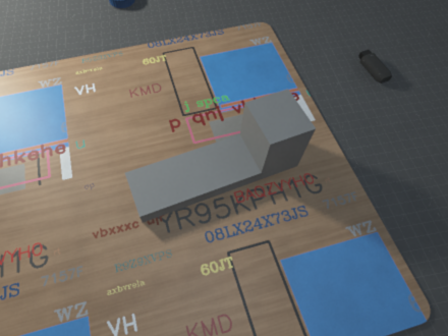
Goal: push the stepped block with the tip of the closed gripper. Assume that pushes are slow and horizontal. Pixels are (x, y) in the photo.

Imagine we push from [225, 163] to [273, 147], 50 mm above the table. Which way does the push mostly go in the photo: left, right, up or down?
right

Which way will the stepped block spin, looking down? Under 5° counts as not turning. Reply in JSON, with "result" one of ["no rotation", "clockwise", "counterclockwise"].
{"result": "counterclockwise"}
